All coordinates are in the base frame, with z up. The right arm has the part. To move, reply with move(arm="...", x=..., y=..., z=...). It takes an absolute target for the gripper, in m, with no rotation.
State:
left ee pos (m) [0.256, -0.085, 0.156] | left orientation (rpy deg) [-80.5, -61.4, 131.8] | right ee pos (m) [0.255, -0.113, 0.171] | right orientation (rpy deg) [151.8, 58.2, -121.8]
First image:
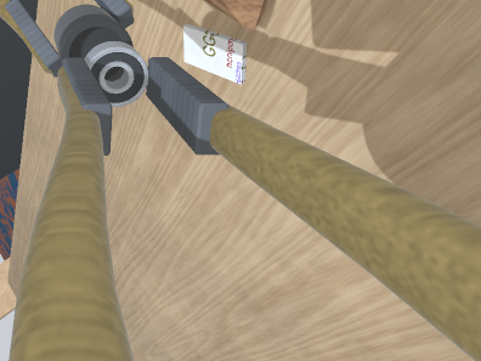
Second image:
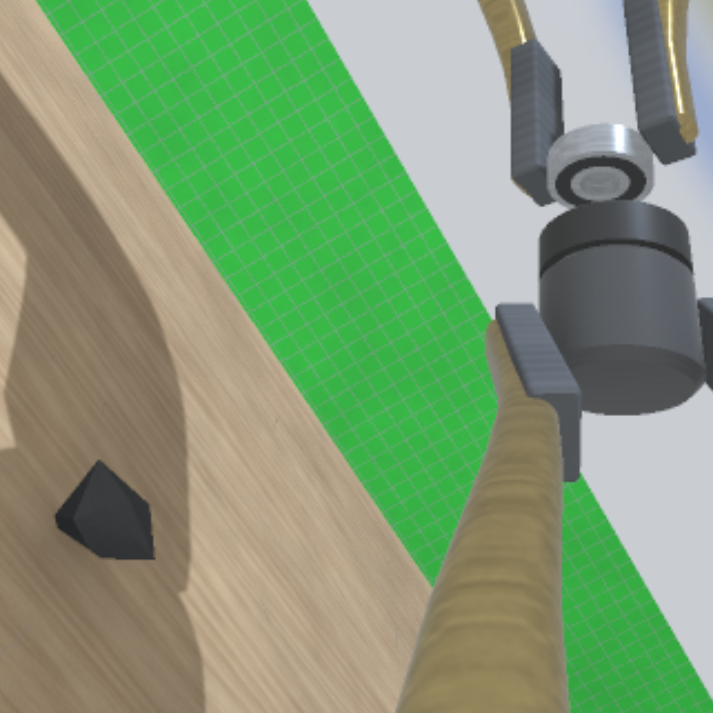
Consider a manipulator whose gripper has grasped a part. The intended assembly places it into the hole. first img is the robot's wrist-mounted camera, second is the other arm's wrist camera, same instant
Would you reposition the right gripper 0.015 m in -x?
move(arm="right", x=0.240, y=-0.113, z=0.171)
